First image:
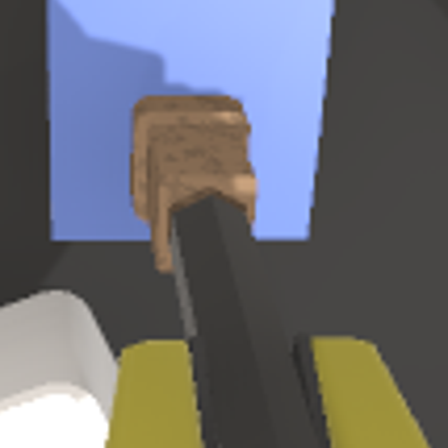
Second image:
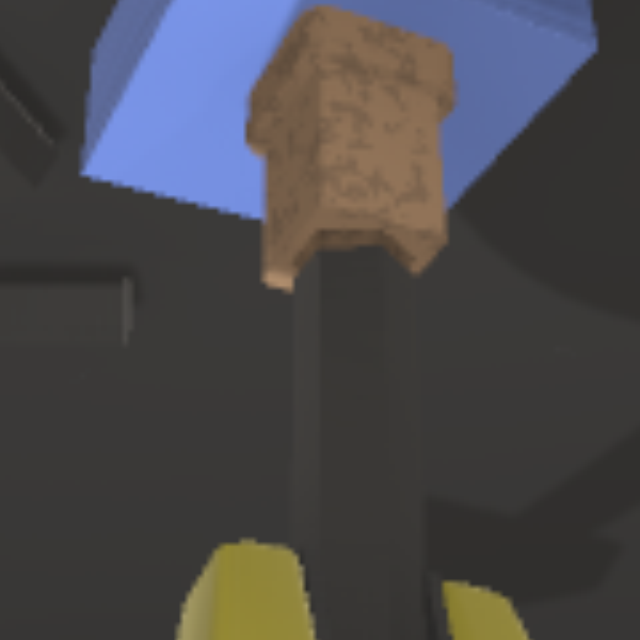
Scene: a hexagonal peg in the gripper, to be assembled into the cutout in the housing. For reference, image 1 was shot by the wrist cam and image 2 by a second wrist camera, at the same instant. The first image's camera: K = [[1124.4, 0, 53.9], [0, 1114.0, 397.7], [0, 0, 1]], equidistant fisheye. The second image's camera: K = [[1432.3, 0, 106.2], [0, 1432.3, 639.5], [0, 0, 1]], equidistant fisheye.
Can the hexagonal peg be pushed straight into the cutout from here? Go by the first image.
Yes. It's lined up and straight, so push it straight in.

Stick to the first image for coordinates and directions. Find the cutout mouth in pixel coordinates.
(206, 225)

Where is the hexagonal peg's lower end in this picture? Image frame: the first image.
(208, 232)

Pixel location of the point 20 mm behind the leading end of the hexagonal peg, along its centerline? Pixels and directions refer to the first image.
(228, 311)

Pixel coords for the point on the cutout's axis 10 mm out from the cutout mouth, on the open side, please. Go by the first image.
(216, 261)

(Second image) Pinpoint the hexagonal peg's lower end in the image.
(353, 276)

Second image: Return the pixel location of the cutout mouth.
(353, 261)

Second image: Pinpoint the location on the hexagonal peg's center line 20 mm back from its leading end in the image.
(356, 456)

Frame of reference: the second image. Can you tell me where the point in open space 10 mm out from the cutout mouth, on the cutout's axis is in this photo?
(354, 346)

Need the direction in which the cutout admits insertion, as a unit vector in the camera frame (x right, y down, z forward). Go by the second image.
[0.07, -0.94, 0.32]

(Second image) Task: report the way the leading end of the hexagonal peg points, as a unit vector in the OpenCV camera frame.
[0.06, -0.94, 0.32]

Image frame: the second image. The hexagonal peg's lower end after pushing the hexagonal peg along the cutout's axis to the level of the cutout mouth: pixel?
(353, 260)

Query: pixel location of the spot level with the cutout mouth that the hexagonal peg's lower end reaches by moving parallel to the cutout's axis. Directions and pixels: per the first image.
(206, 225)

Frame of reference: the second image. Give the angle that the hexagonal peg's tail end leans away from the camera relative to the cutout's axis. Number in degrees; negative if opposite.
0
